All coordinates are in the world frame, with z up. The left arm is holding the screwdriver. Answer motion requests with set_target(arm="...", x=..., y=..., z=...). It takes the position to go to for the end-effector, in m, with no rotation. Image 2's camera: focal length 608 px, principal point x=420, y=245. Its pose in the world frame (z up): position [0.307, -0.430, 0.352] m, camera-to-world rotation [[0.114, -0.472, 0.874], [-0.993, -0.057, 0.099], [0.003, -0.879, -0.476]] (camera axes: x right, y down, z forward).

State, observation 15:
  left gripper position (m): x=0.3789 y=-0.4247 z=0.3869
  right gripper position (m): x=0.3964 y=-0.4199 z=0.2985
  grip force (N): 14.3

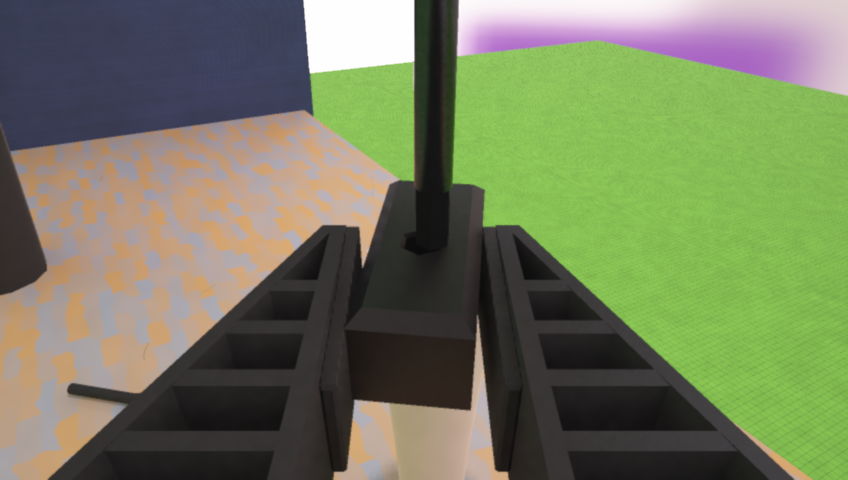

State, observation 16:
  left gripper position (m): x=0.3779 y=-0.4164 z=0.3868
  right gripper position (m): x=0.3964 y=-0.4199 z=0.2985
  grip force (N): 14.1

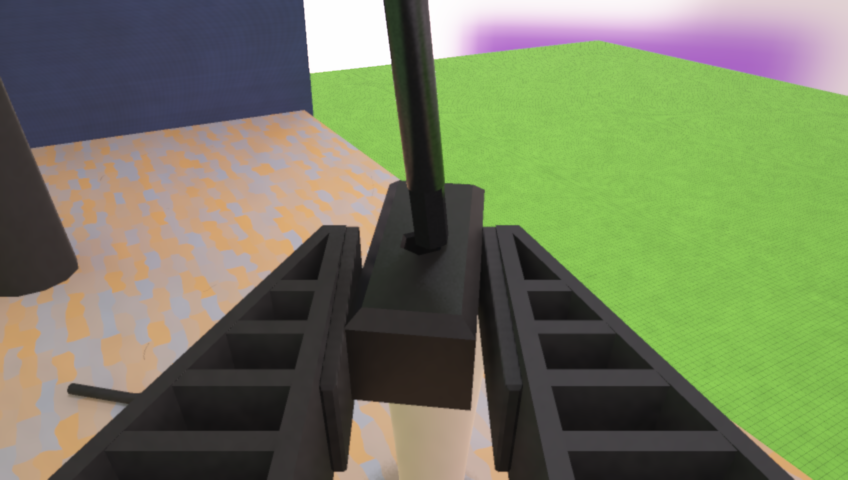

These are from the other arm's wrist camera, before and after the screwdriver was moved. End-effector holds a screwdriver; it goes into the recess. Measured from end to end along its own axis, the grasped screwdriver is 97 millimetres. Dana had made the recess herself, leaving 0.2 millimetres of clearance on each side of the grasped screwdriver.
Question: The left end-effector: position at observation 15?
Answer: x=0.3789 y=-0.4247 z=0.3869
